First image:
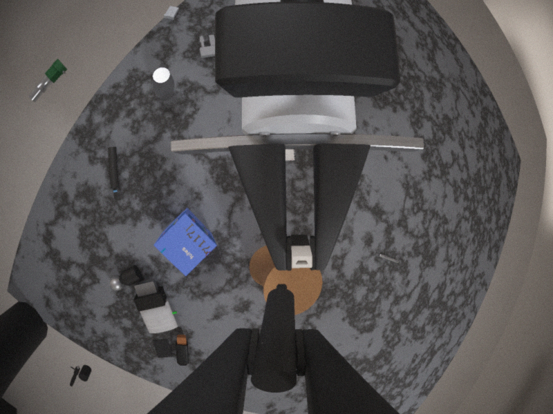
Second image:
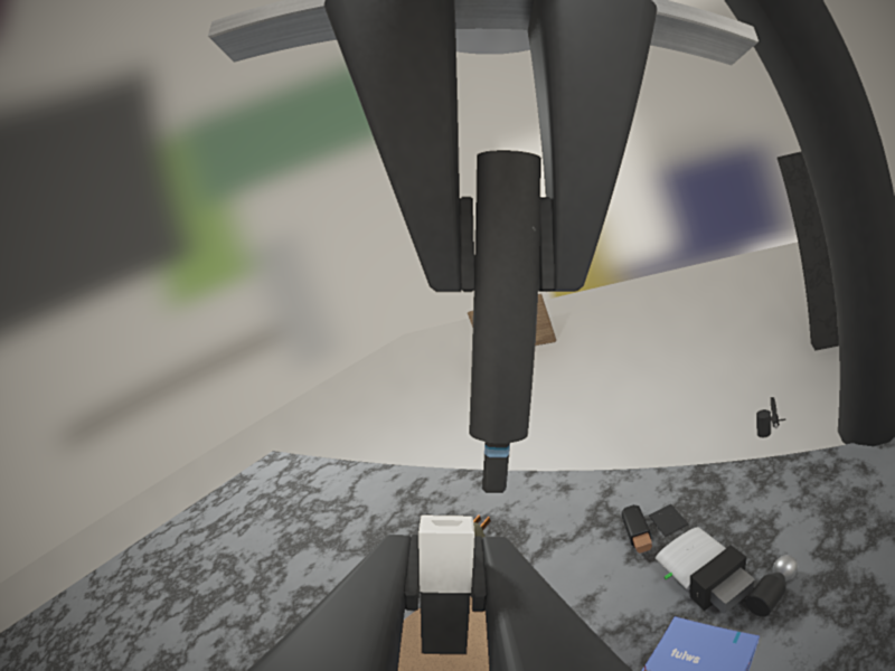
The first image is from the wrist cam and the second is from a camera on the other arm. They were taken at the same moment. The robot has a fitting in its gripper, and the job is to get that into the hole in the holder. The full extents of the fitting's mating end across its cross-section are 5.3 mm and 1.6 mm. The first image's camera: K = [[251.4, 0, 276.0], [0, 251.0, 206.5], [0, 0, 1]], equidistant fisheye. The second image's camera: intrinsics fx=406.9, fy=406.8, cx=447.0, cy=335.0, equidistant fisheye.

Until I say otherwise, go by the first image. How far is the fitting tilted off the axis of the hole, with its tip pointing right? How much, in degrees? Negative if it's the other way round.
0

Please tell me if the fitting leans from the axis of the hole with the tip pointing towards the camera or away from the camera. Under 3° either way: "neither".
away

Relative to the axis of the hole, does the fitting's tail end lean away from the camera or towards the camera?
towards

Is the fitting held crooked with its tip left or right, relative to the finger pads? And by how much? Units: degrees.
right, 2°

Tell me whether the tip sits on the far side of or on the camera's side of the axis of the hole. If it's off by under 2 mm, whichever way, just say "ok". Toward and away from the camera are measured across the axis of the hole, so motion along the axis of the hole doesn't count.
far side

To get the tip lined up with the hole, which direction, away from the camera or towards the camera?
towards

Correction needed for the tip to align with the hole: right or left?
right

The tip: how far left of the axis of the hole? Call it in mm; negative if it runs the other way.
10
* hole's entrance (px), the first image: (301, 262)
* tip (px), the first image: (281, 285)
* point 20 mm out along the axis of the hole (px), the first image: (304, 282)
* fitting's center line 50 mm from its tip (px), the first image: (276, 344)
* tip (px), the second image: (494, 491)
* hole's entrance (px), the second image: (446, 523)
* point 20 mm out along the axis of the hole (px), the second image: (448, 422)
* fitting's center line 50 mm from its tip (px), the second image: (507, 248)
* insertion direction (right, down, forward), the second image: [-0.02, 1.00, 0.07]
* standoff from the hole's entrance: 1 mm
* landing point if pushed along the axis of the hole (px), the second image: (493, 494)
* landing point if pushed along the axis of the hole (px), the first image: (281, 284)

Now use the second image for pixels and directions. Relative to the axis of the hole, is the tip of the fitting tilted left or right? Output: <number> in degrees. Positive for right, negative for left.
-1
